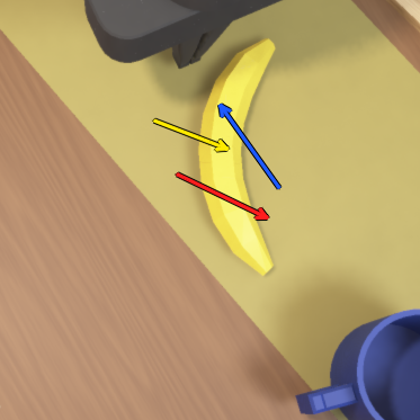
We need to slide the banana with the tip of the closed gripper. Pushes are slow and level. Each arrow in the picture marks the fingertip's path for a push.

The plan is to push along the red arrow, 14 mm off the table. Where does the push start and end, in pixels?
From [177, 174] to [266, 217]

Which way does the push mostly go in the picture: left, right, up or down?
right

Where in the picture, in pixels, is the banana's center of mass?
[231, 150]

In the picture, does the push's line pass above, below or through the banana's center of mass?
Below it

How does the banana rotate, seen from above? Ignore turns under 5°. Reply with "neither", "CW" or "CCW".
CCW
